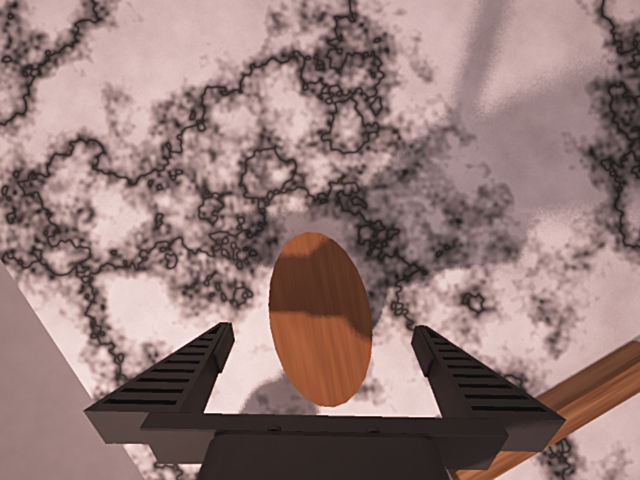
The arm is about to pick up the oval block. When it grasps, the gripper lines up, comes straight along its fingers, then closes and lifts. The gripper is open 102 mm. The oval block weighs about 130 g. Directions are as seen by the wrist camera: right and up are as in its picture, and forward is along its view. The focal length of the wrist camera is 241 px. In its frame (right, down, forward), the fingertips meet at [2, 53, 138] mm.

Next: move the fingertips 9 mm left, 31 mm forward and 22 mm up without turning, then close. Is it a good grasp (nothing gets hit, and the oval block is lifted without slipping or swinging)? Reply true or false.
true
